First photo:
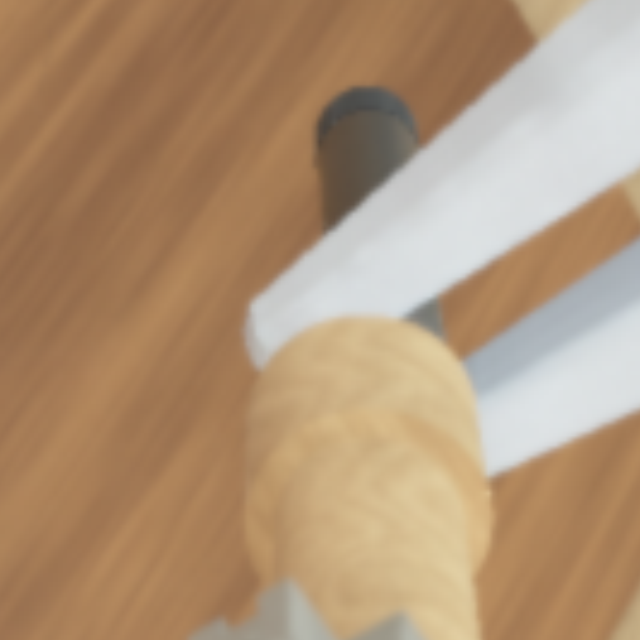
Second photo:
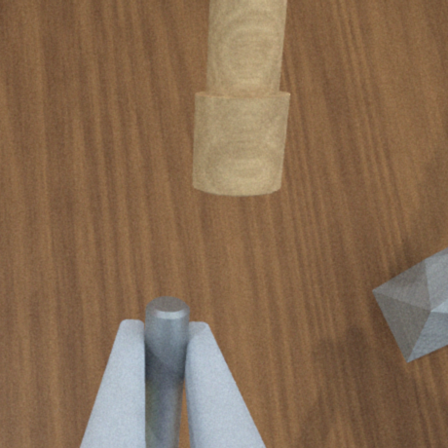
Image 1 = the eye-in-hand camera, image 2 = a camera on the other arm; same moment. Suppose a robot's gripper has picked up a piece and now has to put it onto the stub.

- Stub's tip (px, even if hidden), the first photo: (400,424)
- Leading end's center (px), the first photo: (361,422)
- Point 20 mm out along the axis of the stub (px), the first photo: (412,517)
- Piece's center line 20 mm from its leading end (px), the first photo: (369,543)
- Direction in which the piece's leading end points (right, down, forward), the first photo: [0.02, -0.56, 0.83]
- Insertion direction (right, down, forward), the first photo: [0.02, -0.52, 0.85]
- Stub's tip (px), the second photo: (168,304)
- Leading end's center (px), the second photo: (235,185)
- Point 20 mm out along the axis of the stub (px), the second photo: (173,218)
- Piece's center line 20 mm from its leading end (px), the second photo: (243,76)
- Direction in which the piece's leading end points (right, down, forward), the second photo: [0.02, 0.91, 0.42]
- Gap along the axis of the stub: 28 mm
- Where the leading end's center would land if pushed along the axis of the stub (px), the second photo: (221,310)
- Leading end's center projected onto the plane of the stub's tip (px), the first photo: (350,298)

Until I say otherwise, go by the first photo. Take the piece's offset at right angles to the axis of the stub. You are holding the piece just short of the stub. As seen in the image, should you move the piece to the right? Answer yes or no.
Yes

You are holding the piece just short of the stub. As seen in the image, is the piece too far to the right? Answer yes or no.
No

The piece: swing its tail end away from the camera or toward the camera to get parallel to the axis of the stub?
Toward

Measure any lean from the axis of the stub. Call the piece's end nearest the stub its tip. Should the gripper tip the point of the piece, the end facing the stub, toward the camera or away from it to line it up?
Away from it

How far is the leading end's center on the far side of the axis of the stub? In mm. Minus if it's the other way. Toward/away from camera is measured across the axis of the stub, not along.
-11

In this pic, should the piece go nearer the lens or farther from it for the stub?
Farther

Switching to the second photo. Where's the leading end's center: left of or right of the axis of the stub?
Right

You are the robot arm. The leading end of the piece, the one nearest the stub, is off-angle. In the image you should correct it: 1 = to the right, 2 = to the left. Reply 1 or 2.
2
